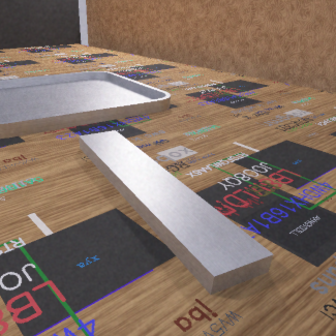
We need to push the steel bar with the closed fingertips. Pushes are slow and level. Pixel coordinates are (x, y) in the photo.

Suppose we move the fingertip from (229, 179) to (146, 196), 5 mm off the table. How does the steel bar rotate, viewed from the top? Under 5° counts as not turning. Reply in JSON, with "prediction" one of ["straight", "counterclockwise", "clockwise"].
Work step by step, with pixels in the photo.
In the photo, it goes mostly left.
The center of mass is at (146, 184).
The push's line passes below the center of mass.
Pushing left, below the center of mass, turns it clockwise.
Answer: {"prediction": "clockwise"}
